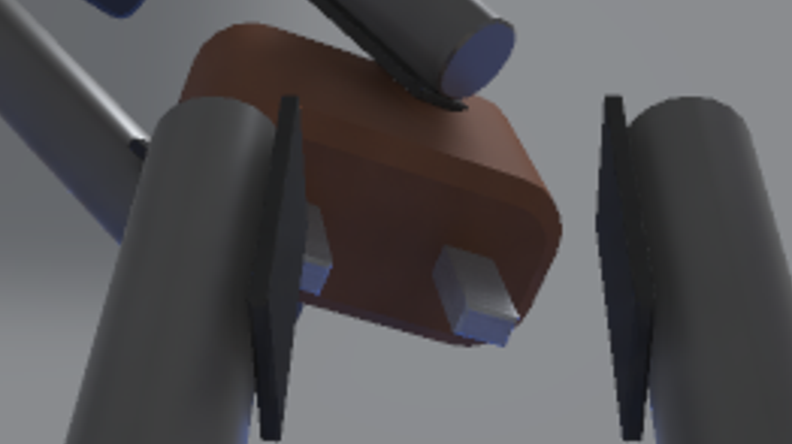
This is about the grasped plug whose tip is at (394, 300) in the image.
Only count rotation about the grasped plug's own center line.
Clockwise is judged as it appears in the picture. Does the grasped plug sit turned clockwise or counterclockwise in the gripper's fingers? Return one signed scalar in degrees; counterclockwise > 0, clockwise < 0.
17
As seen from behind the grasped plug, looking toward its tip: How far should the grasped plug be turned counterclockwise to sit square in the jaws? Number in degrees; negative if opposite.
17
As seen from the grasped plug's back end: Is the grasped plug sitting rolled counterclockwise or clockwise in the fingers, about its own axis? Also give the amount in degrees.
clockwise, 17°
